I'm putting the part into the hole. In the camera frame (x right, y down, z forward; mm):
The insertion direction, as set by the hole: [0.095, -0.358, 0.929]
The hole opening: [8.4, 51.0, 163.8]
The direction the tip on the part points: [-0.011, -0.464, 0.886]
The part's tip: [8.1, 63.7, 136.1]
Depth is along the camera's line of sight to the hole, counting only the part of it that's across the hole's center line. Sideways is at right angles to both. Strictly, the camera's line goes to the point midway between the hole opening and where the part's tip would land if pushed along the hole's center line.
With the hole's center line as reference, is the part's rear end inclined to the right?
Yes
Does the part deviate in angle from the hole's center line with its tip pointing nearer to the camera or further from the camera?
Nearer
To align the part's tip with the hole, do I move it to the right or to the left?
Left
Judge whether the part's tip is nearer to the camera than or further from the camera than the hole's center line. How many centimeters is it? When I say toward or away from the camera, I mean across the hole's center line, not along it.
0.18 cm further
